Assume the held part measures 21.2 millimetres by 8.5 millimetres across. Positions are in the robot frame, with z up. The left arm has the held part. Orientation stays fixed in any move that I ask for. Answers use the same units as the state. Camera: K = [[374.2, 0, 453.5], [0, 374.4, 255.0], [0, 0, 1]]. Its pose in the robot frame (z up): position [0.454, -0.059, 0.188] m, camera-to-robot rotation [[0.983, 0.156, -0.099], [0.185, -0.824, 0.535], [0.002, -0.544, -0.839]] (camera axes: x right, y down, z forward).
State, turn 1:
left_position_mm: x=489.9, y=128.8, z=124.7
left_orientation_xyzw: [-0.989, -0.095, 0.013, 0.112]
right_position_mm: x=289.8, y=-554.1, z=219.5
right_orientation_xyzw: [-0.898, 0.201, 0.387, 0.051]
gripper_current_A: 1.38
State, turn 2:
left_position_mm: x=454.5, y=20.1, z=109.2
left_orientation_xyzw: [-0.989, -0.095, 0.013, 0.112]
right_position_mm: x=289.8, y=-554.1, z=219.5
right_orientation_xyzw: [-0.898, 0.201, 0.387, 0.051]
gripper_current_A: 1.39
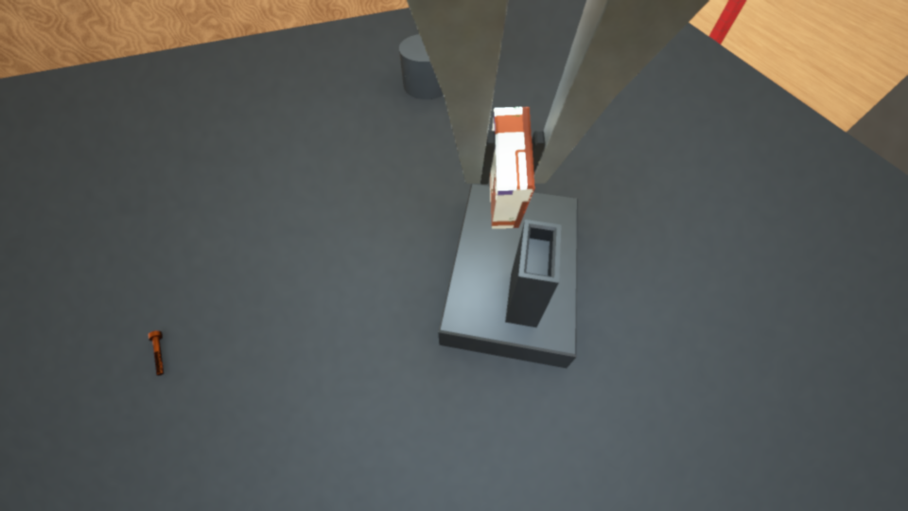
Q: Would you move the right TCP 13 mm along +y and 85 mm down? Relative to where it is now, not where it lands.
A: x=0.0, y=13.0, z=-85.0
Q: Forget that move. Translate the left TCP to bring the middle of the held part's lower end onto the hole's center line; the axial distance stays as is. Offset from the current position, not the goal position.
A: x=18.0, y=5.1, z=0.0
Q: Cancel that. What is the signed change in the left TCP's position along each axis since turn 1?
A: x=-35.4, y=-108.7, z=-15.5
